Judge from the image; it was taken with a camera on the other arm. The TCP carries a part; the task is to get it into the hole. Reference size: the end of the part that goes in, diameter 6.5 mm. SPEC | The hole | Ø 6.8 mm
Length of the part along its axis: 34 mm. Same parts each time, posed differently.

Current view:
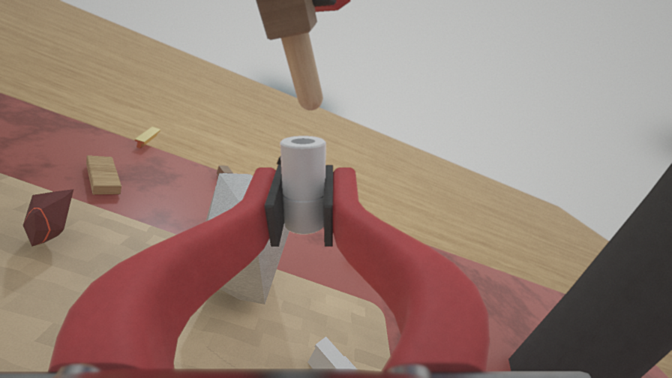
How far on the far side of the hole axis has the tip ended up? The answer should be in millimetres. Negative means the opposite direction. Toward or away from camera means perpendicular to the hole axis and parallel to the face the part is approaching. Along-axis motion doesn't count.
-2.4
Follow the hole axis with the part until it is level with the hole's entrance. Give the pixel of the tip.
(313, 143)
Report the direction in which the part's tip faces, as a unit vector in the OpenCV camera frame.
[0.19, 0.79, 0.59]

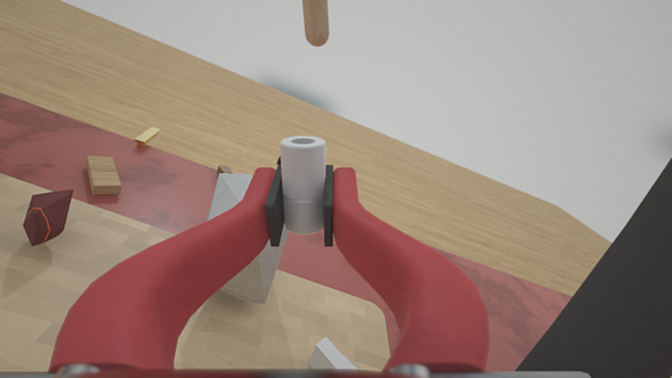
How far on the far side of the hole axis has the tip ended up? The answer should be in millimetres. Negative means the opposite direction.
6.9
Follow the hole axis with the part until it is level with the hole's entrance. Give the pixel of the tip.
(318, 135)
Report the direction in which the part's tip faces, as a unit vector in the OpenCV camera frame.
[0.05, 0.91, 0.41]

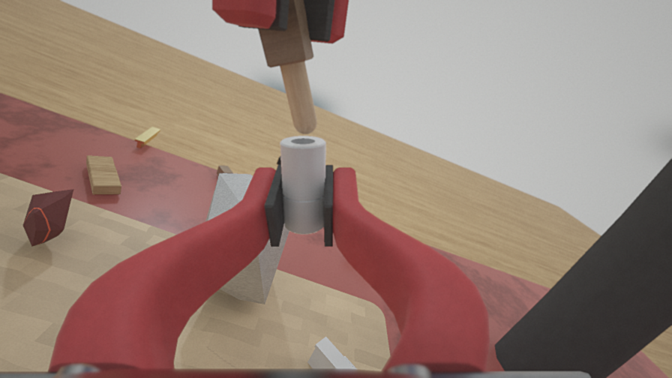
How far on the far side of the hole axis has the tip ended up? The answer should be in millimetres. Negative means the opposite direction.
0.7
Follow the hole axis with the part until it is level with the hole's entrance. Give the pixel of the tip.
(307, 140)
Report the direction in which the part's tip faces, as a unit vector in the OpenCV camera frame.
[0.17, 0.89, 0.42]

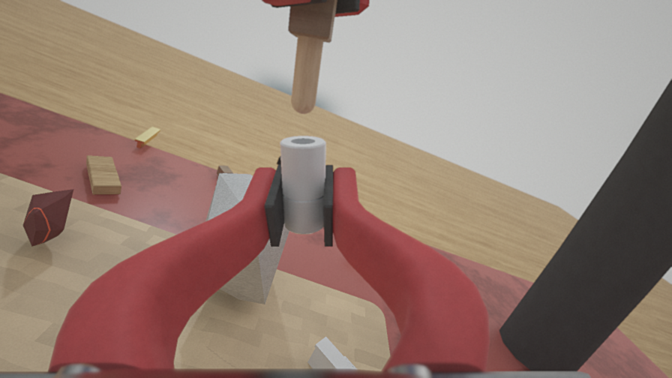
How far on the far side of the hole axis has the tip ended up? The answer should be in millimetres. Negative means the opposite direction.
0.0
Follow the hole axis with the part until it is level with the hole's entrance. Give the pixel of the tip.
(302, 141)
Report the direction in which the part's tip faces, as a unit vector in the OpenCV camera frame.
[-0.16, 0.92, 0.36]

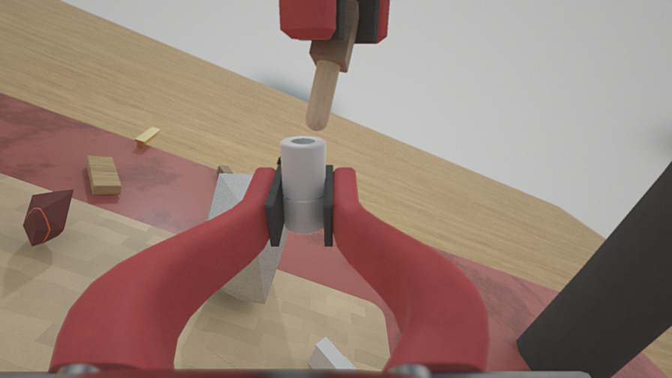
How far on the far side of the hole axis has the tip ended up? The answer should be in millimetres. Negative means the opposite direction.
1.5
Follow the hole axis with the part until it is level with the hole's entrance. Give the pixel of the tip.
(314, 139)
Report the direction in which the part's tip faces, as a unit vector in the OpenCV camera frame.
[-0.22, 0.97, 0.08]
